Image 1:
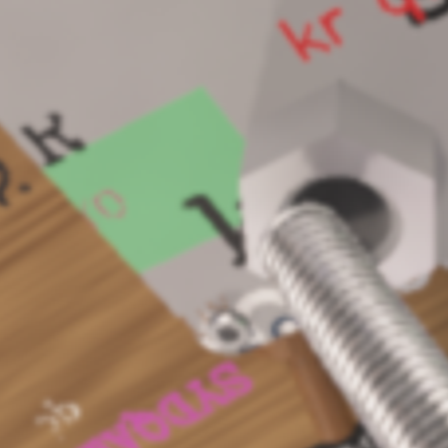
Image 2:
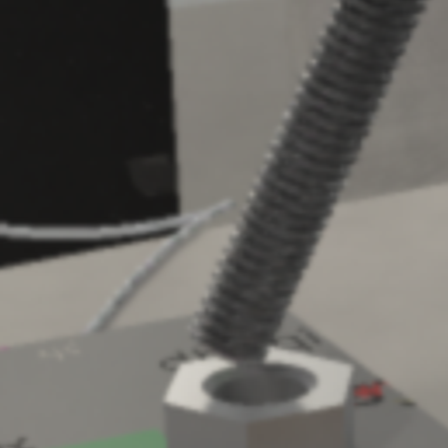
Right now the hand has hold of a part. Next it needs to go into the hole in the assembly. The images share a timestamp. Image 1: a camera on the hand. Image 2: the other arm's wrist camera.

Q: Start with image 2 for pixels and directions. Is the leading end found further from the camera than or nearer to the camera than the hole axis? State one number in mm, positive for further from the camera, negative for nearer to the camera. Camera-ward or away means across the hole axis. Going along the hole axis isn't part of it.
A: 1.9
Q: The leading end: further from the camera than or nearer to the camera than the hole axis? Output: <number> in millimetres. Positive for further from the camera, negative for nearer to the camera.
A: 1.9
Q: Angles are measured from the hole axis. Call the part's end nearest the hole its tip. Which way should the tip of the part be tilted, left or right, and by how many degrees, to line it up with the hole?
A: Right, 25 degrees
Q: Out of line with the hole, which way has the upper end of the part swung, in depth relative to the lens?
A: Toward the lens
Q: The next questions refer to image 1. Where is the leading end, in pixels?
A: [300, 242]
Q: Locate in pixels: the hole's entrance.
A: [339, 225]
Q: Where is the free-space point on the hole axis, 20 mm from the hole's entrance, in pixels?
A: [332, 325]
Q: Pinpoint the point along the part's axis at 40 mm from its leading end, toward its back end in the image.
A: [439, 439]
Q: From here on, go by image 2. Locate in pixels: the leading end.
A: [225, 345]
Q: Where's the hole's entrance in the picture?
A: [259, 383]
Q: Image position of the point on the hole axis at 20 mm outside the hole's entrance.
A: [253, 245]
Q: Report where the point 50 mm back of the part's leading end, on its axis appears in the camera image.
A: [372, 20]
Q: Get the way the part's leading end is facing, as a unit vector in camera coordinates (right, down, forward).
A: [-0.39, 0.86, 0.32]
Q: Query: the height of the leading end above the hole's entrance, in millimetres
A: 5.1 mm
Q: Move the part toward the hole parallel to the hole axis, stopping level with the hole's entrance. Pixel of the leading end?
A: [227, 379]
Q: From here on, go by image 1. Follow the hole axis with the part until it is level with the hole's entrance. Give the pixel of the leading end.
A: [302, 218]
